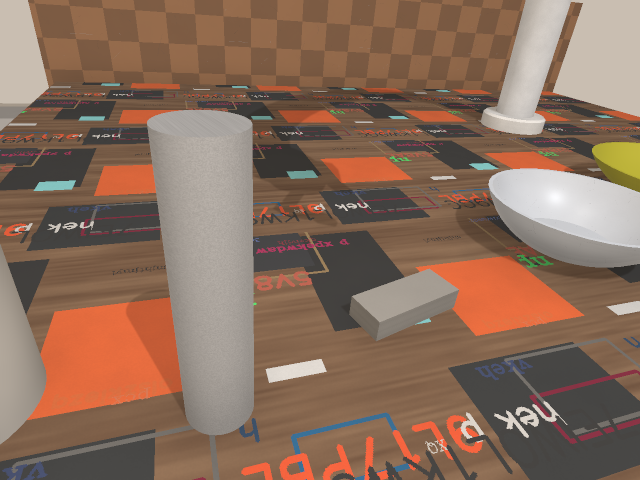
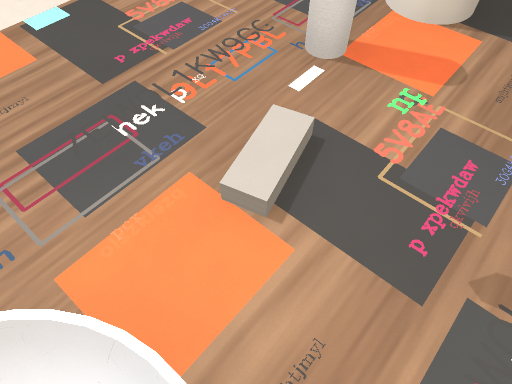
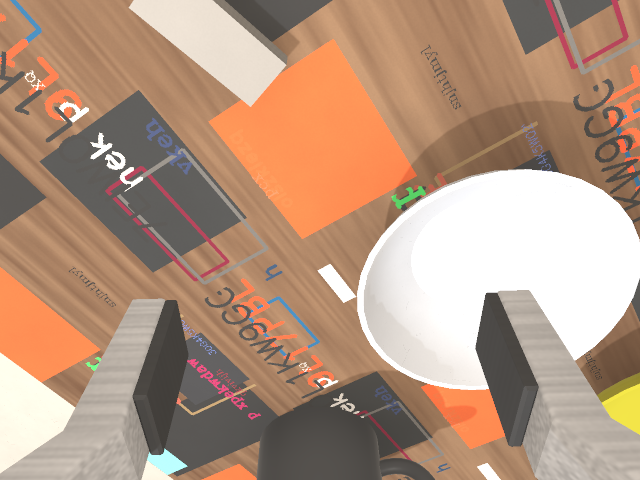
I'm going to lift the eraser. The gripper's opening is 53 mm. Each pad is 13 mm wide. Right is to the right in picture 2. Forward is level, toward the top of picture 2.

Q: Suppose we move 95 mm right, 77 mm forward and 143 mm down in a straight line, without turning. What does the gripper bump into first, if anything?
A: Nothing
